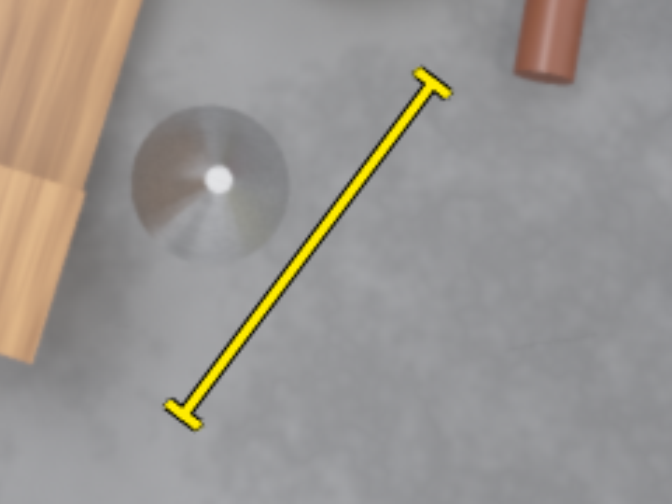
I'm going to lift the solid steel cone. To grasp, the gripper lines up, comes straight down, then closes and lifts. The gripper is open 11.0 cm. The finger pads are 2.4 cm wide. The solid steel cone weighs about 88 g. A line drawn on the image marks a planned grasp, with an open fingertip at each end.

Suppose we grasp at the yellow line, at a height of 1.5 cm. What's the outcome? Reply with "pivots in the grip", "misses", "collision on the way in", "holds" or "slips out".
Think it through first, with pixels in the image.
Open fingertips: (183, 414) and (432, 82)
Way in: clear.
Between the pads: nothing. They close 1.0 cm to the side of it.
Answer: misses
